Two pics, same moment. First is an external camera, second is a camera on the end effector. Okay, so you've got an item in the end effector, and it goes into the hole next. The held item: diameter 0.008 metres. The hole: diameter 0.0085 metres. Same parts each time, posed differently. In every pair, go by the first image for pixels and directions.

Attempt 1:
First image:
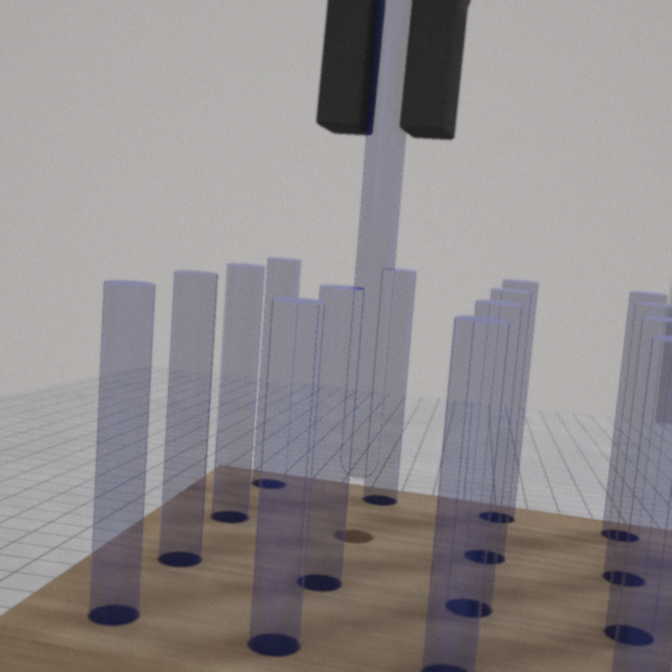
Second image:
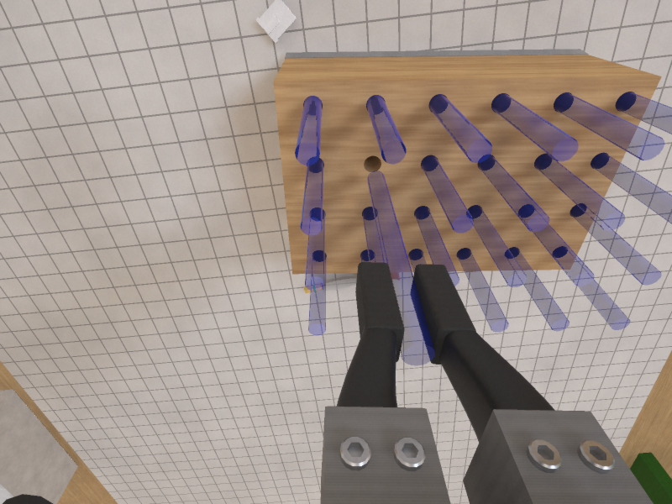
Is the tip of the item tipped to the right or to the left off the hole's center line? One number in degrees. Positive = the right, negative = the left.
0
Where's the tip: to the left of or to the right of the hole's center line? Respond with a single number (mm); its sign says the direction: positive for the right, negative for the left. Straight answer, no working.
0.0
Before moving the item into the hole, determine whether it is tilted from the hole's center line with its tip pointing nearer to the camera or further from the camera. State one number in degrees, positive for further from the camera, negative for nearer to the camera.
0

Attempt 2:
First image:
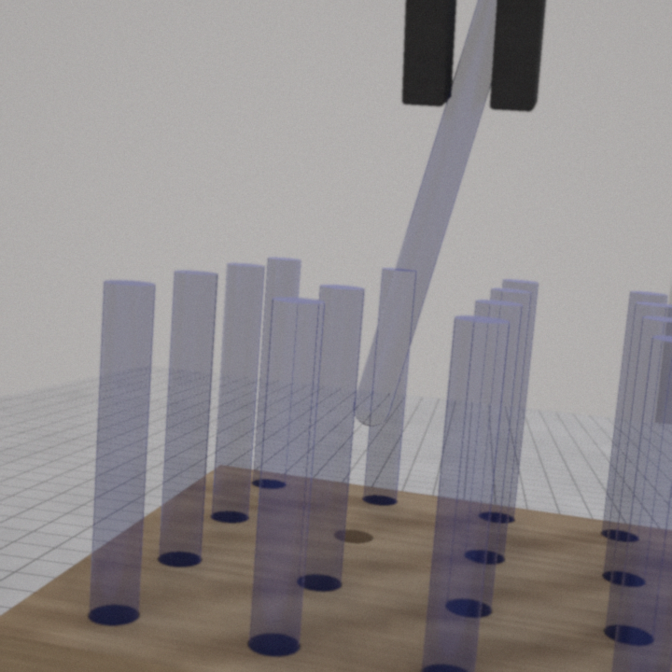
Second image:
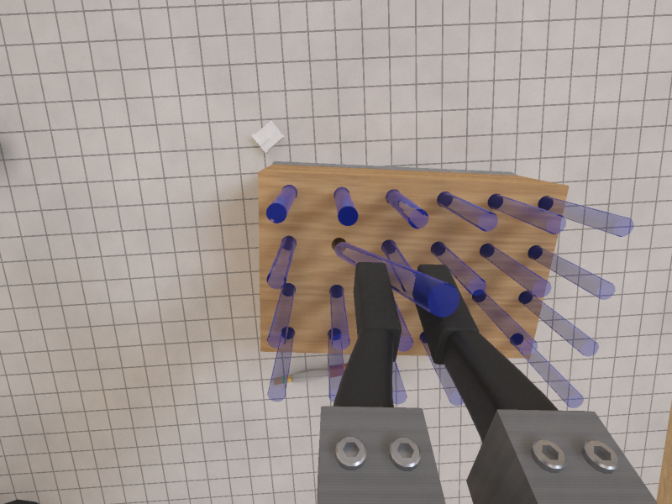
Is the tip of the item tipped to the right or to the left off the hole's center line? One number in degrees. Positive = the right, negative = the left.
-12
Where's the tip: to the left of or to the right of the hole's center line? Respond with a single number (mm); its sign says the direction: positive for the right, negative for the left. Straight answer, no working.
0.8
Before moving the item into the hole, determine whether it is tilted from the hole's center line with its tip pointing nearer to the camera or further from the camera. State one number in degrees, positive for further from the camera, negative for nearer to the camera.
-8

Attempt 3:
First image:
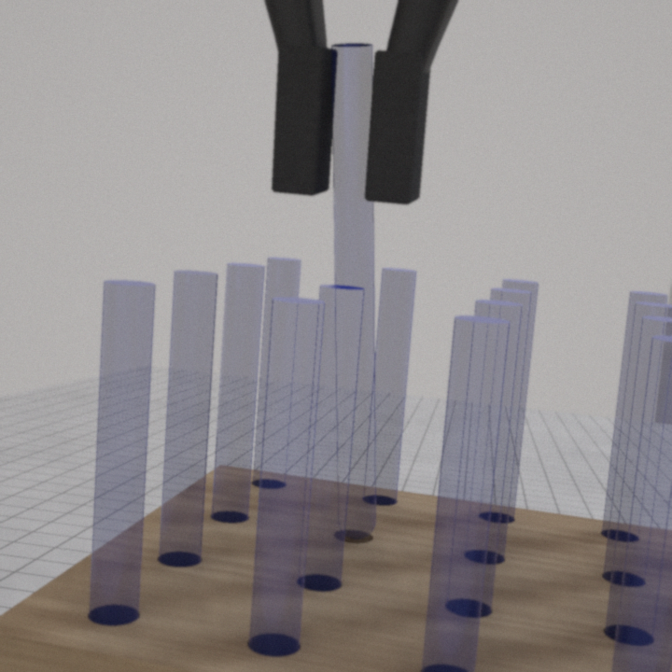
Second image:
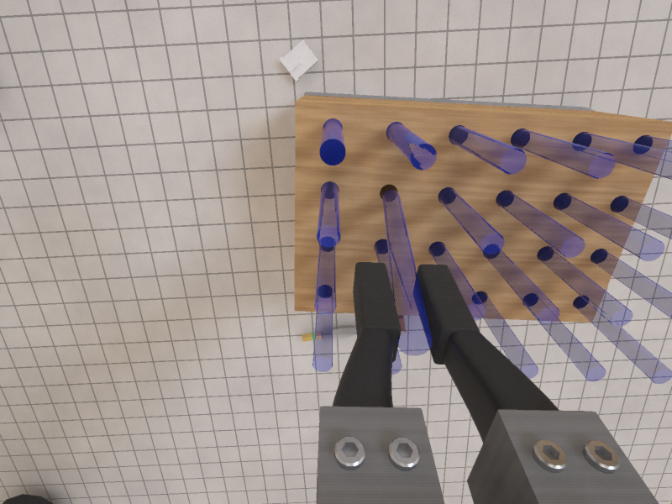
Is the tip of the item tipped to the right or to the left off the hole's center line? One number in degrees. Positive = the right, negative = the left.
5
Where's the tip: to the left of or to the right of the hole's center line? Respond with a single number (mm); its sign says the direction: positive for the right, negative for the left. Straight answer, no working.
0.8
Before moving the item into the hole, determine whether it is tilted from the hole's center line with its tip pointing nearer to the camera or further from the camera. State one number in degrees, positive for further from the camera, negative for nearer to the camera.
2

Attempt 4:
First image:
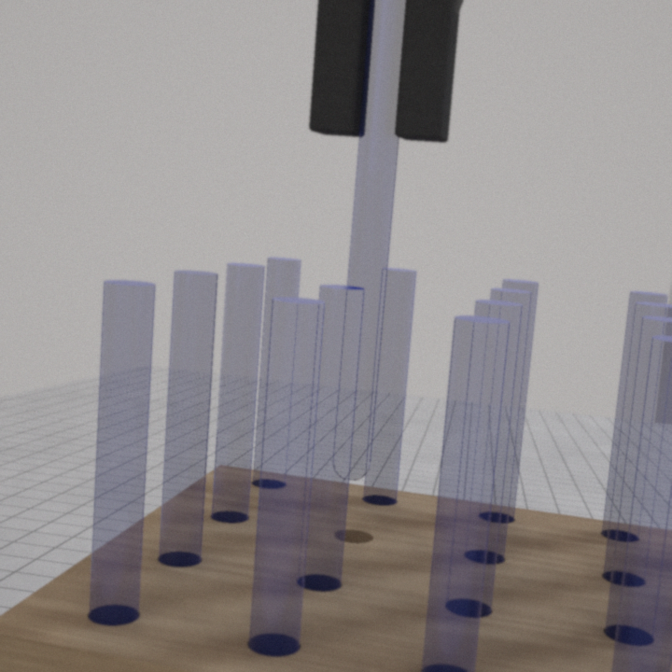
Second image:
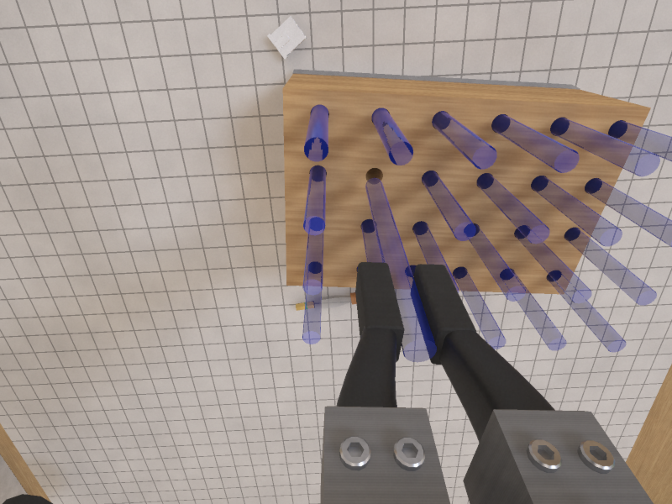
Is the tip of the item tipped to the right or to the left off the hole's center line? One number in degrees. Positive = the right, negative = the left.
0
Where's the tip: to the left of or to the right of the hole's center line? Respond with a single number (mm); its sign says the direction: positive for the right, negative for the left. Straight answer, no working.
-1.7
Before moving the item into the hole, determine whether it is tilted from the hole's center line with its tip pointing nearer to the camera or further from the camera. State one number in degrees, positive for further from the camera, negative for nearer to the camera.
2

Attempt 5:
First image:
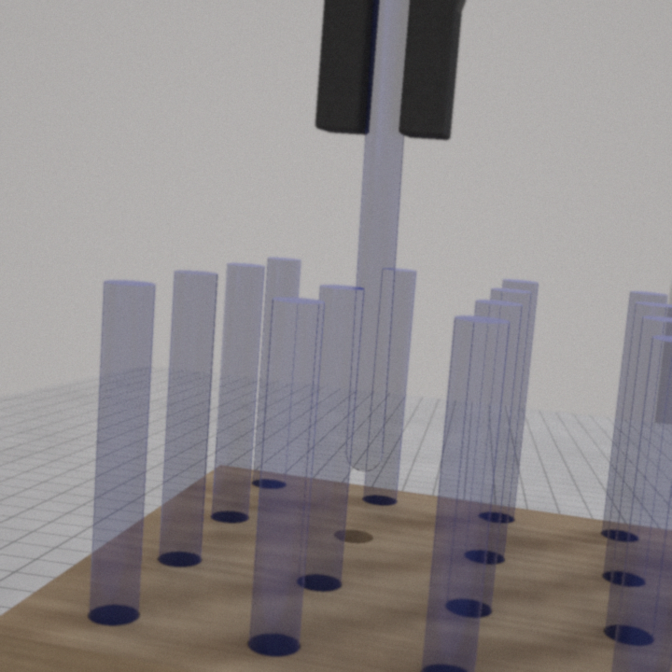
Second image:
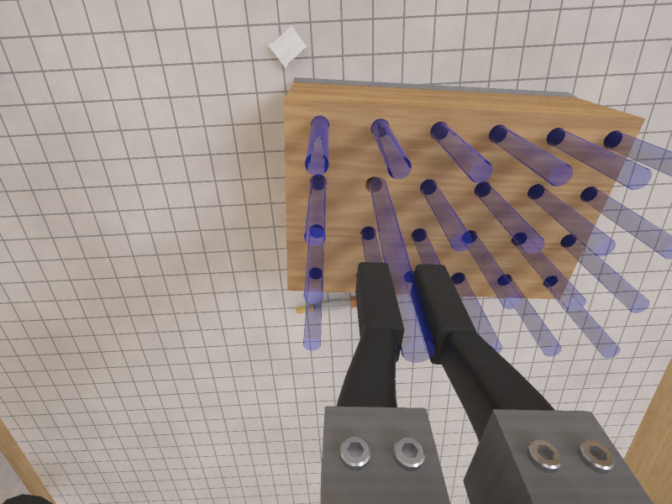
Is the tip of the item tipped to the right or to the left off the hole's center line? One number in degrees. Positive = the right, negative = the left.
1
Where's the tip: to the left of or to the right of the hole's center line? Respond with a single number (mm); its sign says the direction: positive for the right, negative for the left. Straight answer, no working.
0.9
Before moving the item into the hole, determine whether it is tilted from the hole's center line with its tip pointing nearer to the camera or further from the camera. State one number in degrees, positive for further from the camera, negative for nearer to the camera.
2
